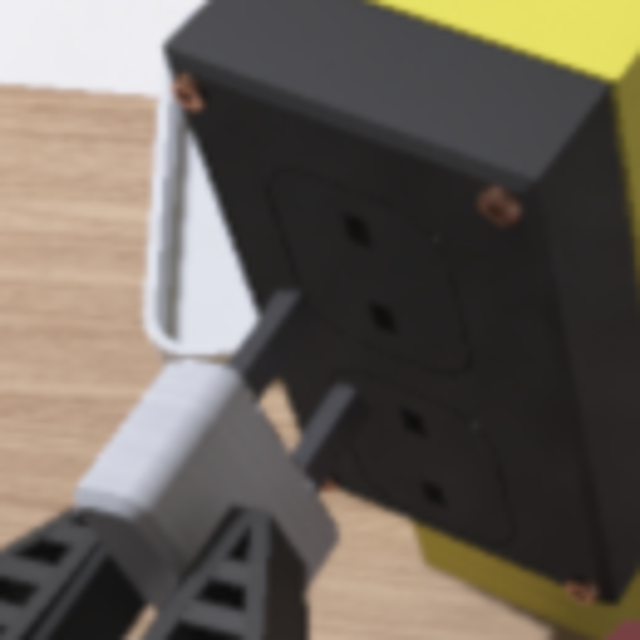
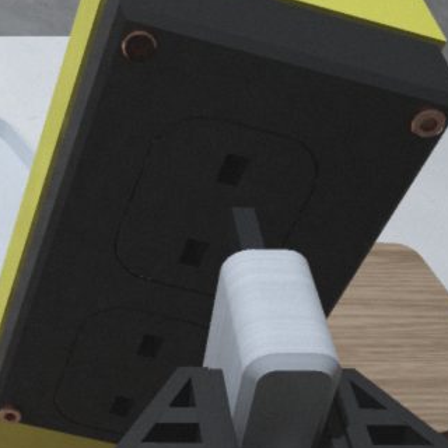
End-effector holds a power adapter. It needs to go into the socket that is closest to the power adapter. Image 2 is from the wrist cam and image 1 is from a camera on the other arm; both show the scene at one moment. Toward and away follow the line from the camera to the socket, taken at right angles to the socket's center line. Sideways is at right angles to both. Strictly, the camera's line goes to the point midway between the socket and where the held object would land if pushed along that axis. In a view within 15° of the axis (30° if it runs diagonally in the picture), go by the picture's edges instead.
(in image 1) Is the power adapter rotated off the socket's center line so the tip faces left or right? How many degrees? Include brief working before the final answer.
Tip at (327, 351)
30 mm back along its center line: (220, 507)
If it were straight, that would be at (208, 502)
The difference has a component of 12.9 px right
At about 6.9 px/mm, that's 12.9 / 6.9 = 1.9 mm
Its rear end leans asin(1.9 / 30) = 4° that way, so its tip points left
=> left, 4 degrees

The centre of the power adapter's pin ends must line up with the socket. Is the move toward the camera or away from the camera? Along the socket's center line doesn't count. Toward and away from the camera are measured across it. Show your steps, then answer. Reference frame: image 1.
Image 1: tip at (327, 351), socket at (370, 275)
Image 2: tip at (231, 264), socket at (212, 213)
Let g be the gap along the axis, d the offset away from image 1's camera, and s the offset to the right in image 1
s ≈ 2.2 mm
In image 1 it looks 13.2 mm out along the axis: 0.89 g + 0.46 d = 13.2
In image 2 it looks 2.4 mm across the axis (right is positive): -0.85 d + 0.53 s = 2.4
Solving: g = 15.6 mm, d = -1.5 mm
=> away

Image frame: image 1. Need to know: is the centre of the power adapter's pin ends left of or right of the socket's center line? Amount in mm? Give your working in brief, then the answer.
Tip at (327, 351), socket at (370, 275)
Gap along the axis ≈ 15.6 mm
Pushed straight in, it lands at (384, 280)
Its miss has a component of 13.9 px right
Scale that way ≈ 6.32 px/mm
Offset = 13.9 / 6.32 = 2.2 mm
=> right, 2.2 mm

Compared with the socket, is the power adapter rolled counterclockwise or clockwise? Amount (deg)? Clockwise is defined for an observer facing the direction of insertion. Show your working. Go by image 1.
Across its tip, its midline runs from (317, 350) to (337, 353)
Matched to the socket, that would run from (316, 348) to (338, 355)
So it's rolled about 13° counterclockwise
=> counterclockwise, 13 degrees
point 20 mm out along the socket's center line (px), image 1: (296, 367)
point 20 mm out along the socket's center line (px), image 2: (219, 276)
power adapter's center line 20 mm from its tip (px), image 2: (248, 339)
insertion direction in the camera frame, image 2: [0.07, -0.64, 0.77]
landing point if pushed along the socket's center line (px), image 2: (224, 216)
